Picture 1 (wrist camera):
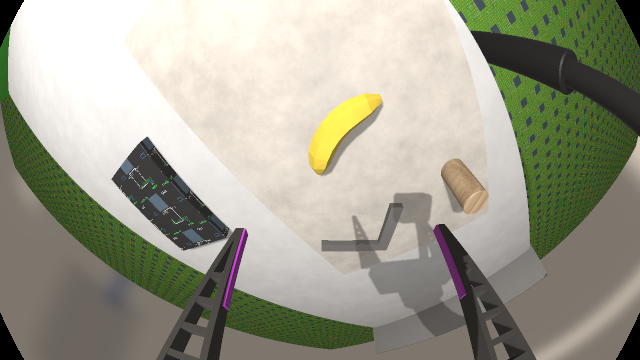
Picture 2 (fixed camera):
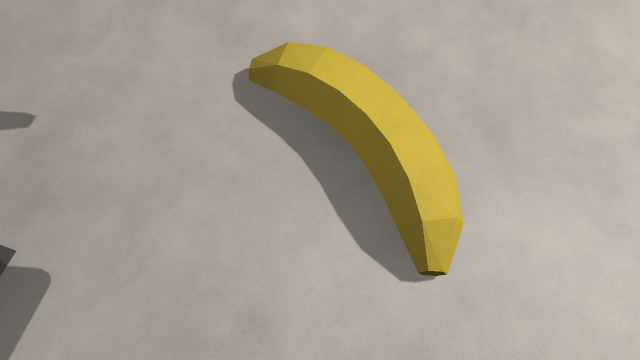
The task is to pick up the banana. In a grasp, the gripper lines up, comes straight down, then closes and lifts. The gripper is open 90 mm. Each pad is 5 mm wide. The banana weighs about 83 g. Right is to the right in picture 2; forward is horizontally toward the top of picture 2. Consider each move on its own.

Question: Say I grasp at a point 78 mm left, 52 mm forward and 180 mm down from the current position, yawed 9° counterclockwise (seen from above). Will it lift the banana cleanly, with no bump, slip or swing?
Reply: No

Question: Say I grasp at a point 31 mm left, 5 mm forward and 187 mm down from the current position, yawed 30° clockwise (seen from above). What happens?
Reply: It's held firmly, and lifts cleanly.

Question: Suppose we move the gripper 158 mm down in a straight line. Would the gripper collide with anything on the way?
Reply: No.

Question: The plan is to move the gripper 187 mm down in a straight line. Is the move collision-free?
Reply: No.
